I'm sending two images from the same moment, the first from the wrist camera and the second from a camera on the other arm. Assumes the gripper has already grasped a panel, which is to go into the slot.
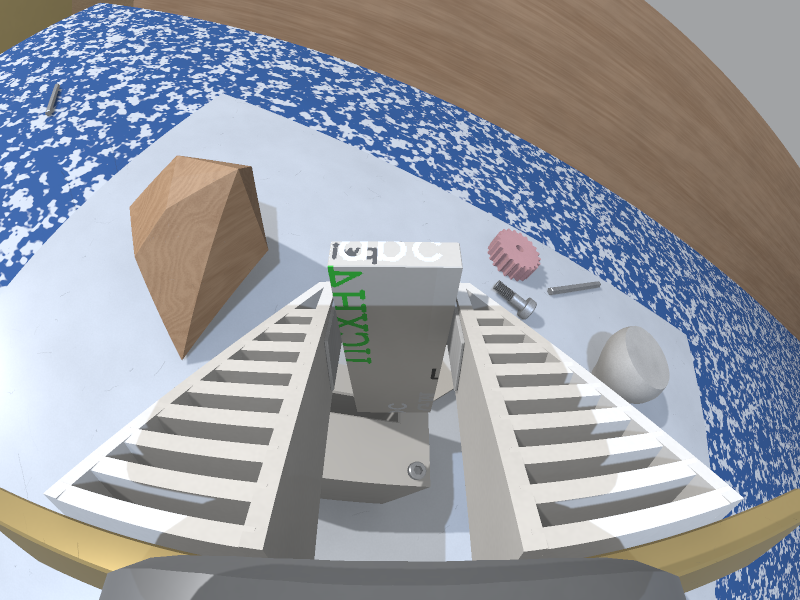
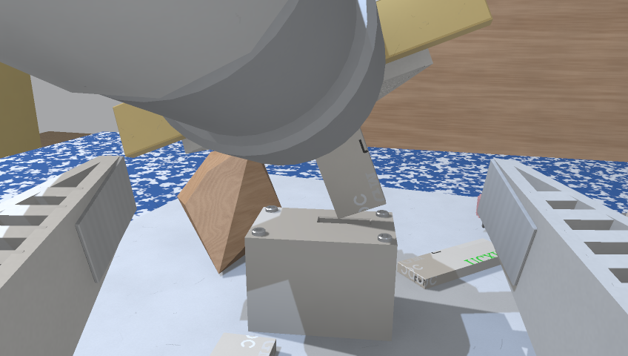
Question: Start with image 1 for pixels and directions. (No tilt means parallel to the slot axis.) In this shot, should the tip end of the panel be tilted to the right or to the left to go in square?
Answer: It should be tilted to the left.
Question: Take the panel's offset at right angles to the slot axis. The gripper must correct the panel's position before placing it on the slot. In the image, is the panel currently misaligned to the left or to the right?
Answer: To the right
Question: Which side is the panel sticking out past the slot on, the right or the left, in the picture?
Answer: right
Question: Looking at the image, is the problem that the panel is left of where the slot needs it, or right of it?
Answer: It's right of it.
